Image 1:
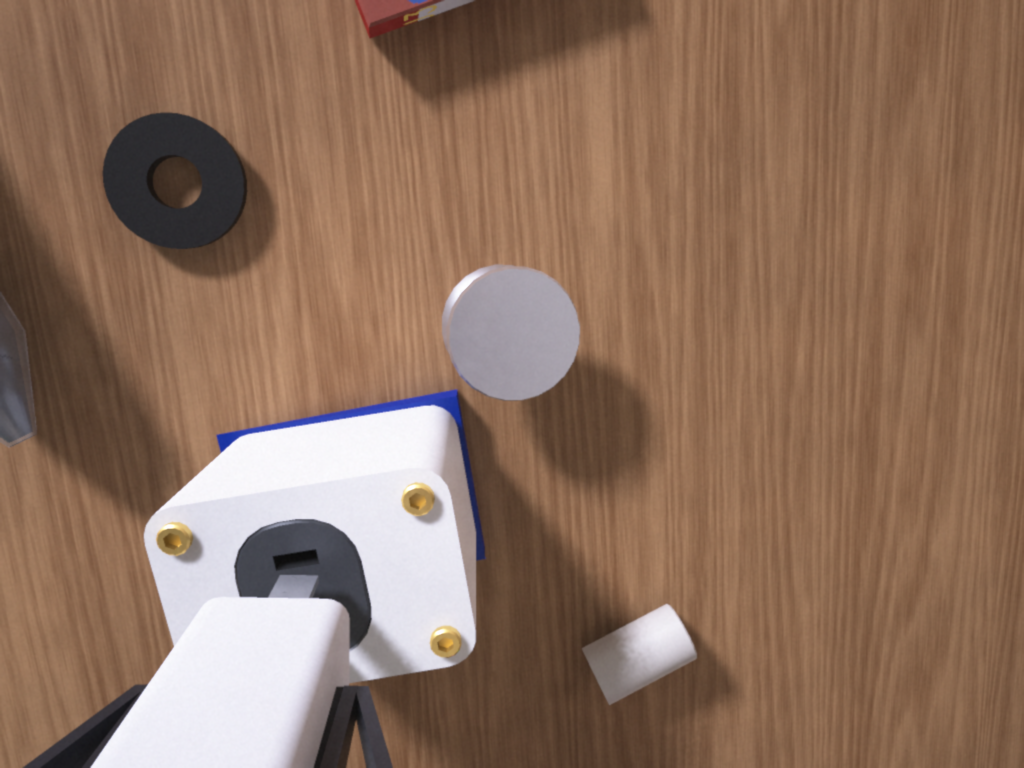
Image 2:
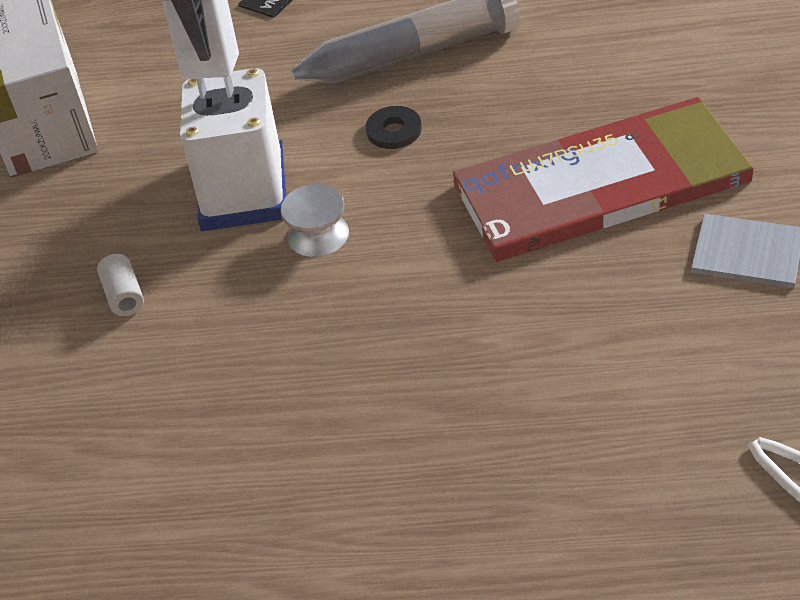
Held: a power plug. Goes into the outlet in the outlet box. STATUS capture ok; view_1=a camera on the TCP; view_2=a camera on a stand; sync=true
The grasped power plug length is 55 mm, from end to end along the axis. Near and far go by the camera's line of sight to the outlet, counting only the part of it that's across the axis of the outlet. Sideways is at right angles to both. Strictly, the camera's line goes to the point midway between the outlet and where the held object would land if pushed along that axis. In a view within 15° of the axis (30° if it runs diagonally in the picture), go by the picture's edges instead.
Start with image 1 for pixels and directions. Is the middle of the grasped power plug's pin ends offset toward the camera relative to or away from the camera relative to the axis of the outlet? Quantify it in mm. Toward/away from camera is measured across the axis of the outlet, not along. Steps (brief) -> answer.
Image 1: tip at (300, 612), outlet at (303, 592)
Image 2: tip at (217, 94), outlet at (222, 100)
Let g be the gap along the axis, d the offset away from image 1's camera, and s the offset to the right in image 1
s ≈ 0.8 mm
In image 1 it looks 3.1 mm out along the axis: 0.52 g + 0.86 d = 3.1
In image 2 it looks 3.2 mm out along the axis: 0.86 g + 0.34 d - 0.39 s = 3.2
Solving: g = 3.5 mm, d = 1.5 mm
=> away, 1.5 mm

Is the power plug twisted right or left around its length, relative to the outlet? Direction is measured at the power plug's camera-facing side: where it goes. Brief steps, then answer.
Across its tip, its midline runs from (281, 612) to (318, 612)
Matched to the outlet, that would run from (281, 615) to (318, 609)
So it's rolled about 12° right
=> right

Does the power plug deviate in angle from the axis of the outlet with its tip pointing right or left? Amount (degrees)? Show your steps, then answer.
Tip at (300, 612)
30 mm back along its center line: (248, 732)
If it were straight, that would be at (245, 734)
The difference has a component of 2.4 px right
At about 7.76 px/mm, that's 2.4 / 7.76 = 0.3 mm
Its back end leans asin(0.3 / 30) = 1° that way, so its tip points left
=> left, 1 degree

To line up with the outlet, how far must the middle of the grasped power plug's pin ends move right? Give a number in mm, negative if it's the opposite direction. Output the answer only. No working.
-0.8

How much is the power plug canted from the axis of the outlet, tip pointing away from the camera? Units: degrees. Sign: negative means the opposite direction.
1
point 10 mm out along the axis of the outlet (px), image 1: (289, 624)
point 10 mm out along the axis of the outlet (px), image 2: (218, 81)
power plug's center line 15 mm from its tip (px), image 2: (210, 66)
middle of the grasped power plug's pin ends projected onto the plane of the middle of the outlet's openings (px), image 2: (218, 101)
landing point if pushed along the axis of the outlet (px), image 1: (304, 602)

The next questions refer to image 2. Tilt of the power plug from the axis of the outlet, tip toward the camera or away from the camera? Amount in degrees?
away, 1 degree

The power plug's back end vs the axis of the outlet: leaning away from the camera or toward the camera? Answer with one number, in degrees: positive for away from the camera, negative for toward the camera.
-1
